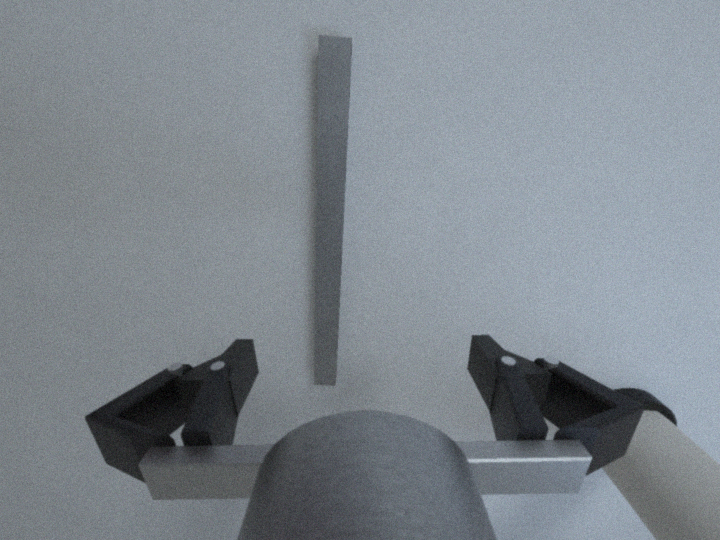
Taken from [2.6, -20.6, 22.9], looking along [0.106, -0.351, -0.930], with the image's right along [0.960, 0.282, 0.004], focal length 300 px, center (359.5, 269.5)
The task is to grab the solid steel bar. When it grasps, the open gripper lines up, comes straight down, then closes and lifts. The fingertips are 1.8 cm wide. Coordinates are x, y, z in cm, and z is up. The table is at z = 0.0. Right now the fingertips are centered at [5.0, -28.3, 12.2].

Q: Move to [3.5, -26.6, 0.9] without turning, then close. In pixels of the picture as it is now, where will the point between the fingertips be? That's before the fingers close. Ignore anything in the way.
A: [347, 238]

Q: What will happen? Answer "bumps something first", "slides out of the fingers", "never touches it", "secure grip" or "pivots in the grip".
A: secure grip
